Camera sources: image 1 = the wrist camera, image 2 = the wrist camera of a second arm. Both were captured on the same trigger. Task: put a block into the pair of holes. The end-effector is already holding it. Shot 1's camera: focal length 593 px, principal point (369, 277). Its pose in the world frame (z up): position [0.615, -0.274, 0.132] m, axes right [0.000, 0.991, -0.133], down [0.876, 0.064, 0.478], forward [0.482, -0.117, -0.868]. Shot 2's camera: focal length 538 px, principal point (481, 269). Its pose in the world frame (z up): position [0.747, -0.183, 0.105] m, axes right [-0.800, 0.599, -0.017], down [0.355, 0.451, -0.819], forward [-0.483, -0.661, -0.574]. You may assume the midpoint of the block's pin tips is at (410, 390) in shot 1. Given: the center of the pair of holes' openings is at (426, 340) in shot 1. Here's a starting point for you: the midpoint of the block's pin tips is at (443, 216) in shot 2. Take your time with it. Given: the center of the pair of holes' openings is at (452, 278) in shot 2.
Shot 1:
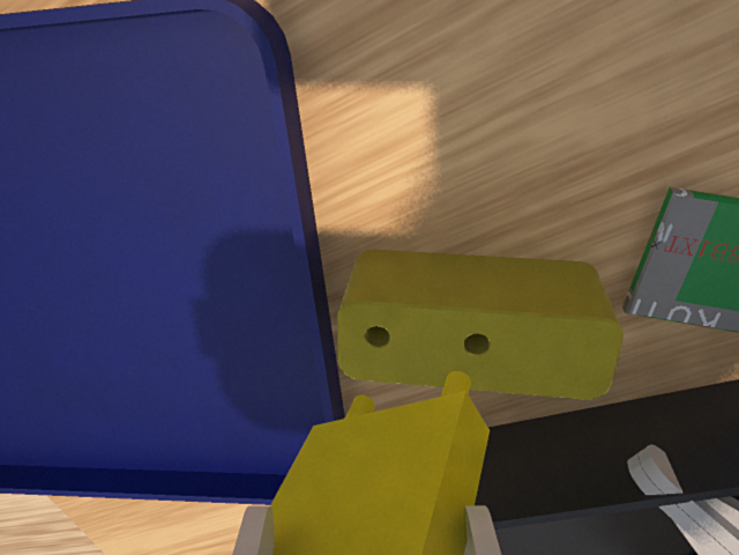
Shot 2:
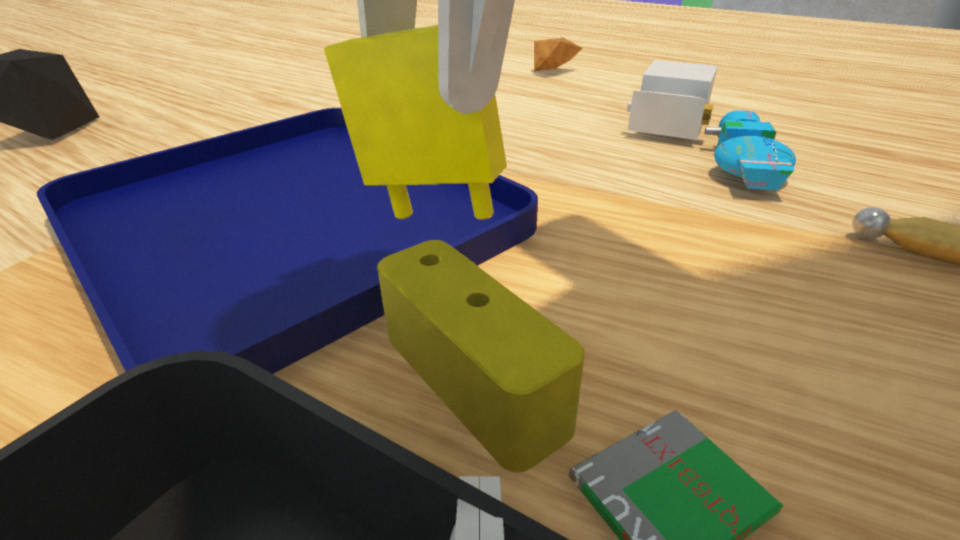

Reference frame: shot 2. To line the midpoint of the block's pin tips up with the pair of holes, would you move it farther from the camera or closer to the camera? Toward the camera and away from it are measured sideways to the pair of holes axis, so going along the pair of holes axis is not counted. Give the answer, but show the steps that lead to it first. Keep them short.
Shot 2: tip at (443, 216), pair of holes at (452, 278)
Shot 1: tip at (410, 390), pair of holes at (426, 340)
Let g be the gap along the axis, d the offset away from shot 2's camera, and s the offset to the right in shot 2
s ≈ -1.4 mm
In shot 2 it looks 14.7 mm out along the axis: 0.81 g + 0.59 d = 14.7
In shot 1 it looks -2.3 mm across the axis (right is positive): -0.86 d + 0.51 s = -2.3
Solving: g = 16.8 mm, d = 1.8 mm
So: closer

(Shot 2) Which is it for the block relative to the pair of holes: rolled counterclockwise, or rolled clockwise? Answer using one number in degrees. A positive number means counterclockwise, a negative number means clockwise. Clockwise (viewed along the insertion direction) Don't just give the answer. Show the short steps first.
Across its tip, its midline runs from (397, 216) to (493, 216)
Matched to the pair of holes, that would run from (416, 205) to (474, 229)
So it's rolled about 31° counterclockwise
So: +31

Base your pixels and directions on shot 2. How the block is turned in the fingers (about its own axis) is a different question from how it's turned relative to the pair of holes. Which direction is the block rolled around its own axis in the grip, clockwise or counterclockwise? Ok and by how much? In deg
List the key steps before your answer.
Across its tip, its midline runs from (397, 216) to (493, 216)
Square in the fingers, that would run from (417, 204) to (473, 230)
So it's rolled about 32° counterclockwise
So: 32° counterclockwise

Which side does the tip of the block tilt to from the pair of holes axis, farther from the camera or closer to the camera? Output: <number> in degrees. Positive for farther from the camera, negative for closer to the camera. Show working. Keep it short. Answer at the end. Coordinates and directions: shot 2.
If it were straight, the block would be seen about 61° from end-on
It's seen about 68° from end-on
Its back end leans 68 - 61 = 7° farther from the camera, so its tip points closer to the camera
So: -7

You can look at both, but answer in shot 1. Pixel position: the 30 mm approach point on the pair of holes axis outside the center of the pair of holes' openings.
(418, 440)

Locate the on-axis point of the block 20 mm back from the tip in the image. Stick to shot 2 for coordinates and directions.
(423, 132)

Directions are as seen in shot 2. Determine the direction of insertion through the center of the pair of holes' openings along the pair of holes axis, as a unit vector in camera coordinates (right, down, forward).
[0.02, 0.82, 0.57]

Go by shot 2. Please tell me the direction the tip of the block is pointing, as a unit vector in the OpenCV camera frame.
[0.18, 0.86, 0.48]

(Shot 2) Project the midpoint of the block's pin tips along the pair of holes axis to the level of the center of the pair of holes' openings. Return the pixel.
(446, 274)

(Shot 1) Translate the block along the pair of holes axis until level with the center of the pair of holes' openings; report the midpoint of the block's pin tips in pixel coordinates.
(415, 340)
